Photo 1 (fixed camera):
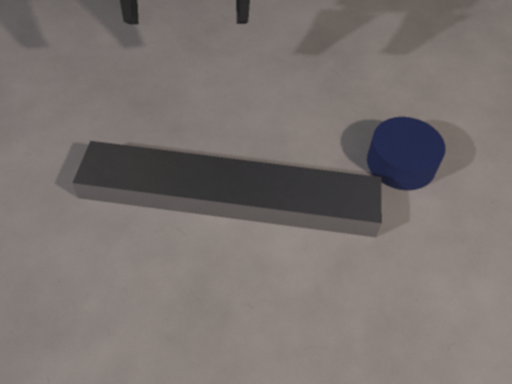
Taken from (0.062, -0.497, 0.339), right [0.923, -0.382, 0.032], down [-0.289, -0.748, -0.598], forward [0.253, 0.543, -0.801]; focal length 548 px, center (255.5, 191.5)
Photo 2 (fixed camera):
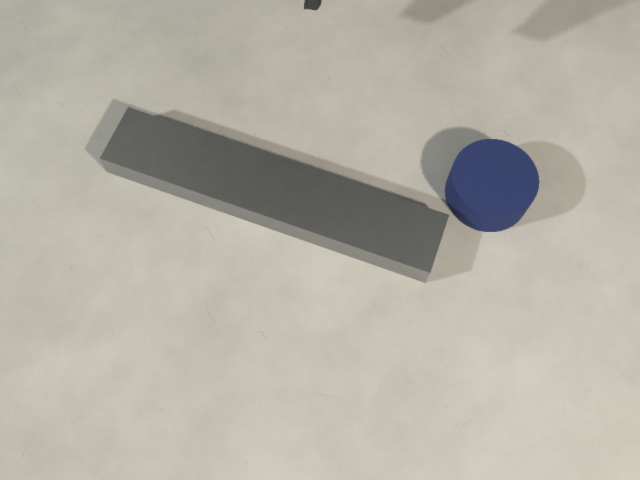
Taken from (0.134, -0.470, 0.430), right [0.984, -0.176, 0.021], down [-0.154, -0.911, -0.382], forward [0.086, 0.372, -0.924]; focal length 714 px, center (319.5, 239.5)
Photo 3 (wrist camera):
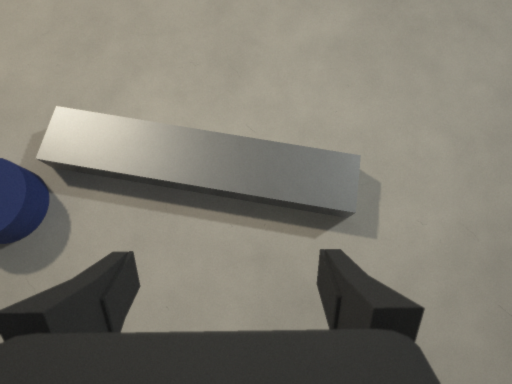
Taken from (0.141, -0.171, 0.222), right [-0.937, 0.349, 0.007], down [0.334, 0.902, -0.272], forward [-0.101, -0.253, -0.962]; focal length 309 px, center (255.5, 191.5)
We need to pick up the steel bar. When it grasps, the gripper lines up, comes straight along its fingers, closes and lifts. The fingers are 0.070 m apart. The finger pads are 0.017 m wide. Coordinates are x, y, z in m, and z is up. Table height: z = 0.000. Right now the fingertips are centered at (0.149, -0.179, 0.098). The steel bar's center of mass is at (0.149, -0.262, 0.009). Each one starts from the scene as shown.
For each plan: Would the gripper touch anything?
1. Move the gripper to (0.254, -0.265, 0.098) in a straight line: No
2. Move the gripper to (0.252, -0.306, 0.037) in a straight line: No
